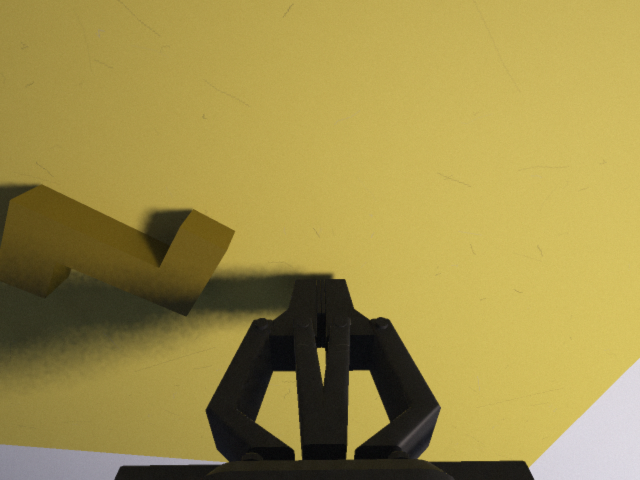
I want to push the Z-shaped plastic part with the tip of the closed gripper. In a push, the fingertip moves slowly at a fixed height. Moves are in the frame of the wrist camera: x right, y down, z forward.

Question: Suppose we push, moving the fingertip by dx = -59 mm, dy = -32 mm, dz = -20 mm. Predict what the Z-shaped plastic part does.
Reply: It slides, and turns counterclockwise by about 25° (seen from above).

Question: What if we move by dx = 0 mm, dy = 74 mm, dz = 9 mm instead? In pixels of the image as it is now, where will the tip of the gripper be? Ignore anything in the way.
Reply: [320, 446]
